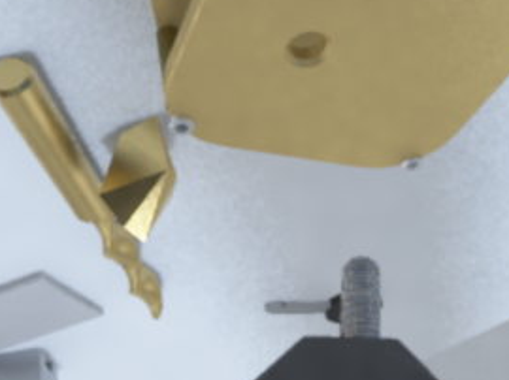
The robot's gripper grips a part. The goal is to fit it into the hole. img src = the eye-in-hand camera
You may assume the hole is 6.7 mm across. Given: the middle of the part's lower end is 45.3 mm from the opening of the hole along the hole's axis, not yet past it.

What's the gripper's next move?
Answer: Swing the part's tail end 9° to the right and 25° further from the camera, pivoting on its tip. Move the part 1 mm further from the camera. Then push it straight in.

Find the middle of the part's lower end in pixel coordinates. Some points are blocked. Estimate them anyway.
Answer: (361, 269)

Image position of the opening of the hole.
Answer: (308, 50)

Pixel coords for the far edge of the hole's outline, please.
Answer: (311, 63)

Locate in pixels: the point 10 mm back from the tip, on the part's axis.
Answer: (360, 313)

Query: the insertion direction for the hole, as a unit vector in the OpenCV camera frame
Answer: [-0.18, -0.92, 0.36]

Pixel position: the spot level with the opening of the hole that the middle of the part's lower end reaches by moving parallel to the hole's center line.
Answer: (309, 45)
